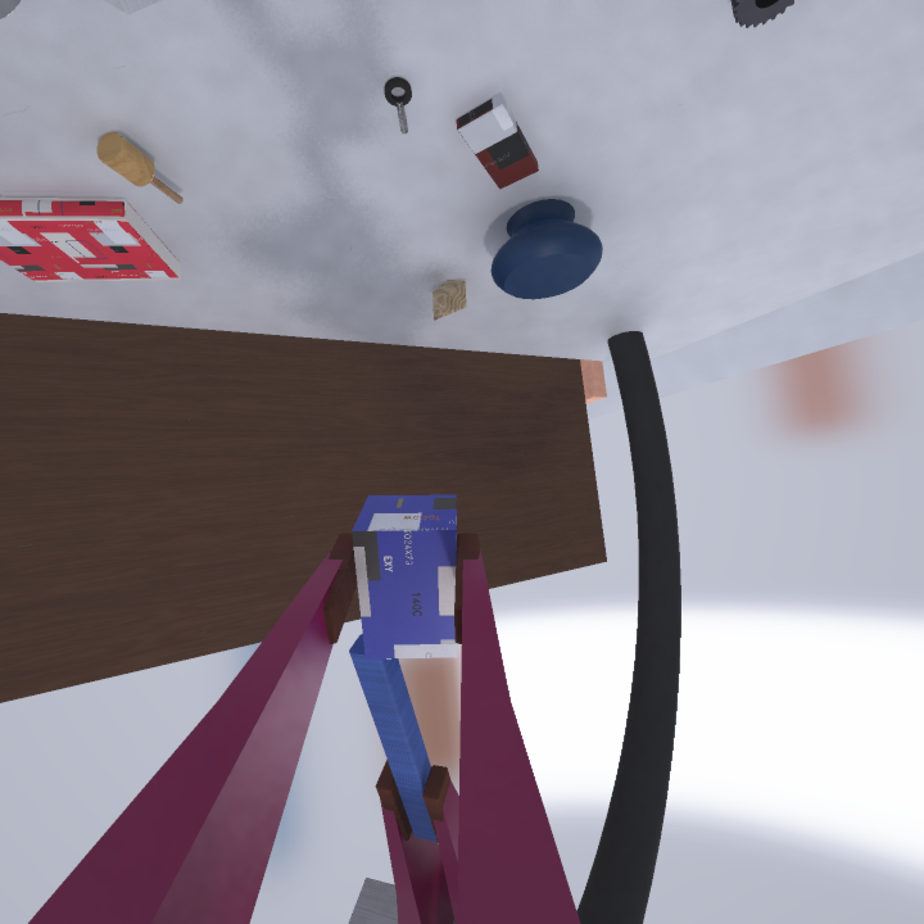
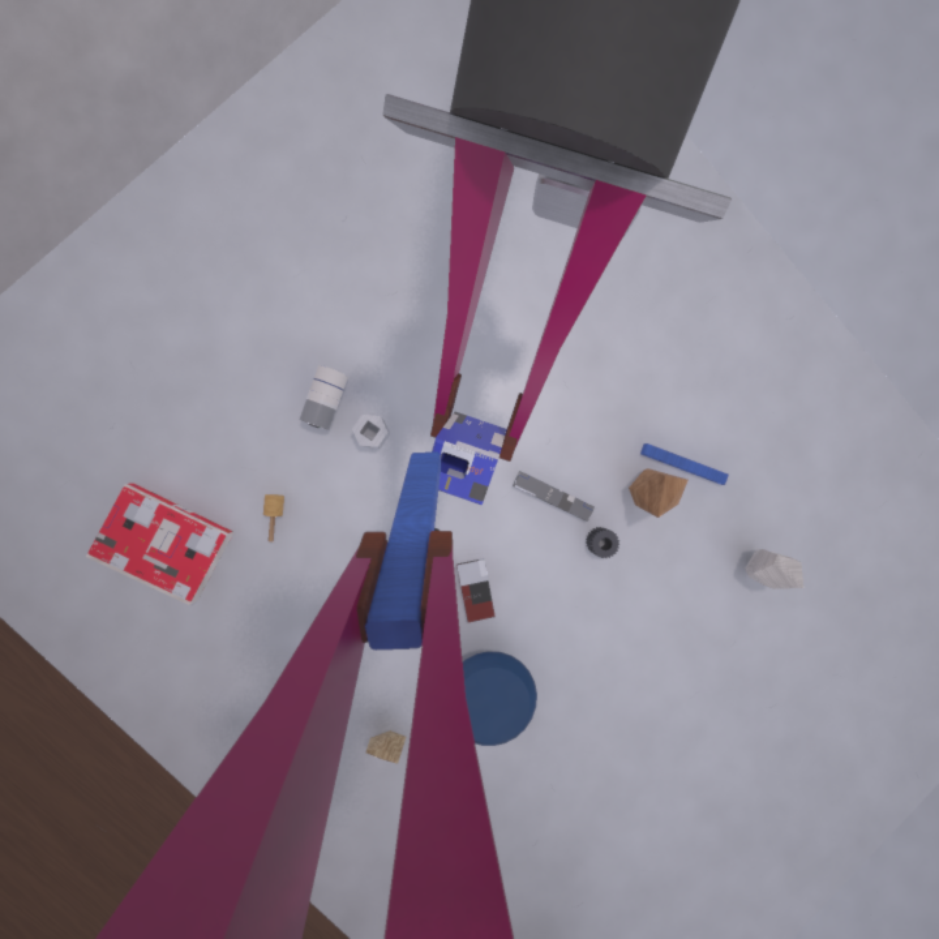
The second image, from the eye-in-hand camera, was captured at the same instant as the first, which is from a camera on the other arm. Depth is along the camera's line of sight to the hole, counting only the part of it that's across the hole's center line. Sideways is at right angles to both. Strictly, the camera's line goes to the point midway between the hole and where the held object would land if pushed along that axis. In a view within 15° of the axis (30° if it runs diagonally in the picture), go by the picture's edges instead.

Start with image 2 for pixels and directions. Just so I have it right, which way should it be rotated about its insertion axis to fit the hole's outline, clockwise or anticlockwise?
Clockwise
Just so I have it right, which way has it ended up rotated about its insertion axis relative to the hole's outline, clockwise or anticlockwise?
Anticlockwise
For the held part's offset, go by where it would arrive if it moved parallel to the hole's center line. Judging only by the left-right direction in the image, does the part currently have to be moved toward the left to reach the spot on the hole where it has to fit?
No
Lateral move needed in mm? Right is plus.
9.6 mm
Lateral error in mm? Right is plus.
-9.6 mm
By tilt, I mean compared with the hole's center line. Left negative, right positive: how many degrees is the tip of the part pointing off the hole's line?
-10°
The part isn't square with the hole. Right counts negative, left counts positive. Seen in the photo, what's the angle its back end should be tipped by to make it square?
10°
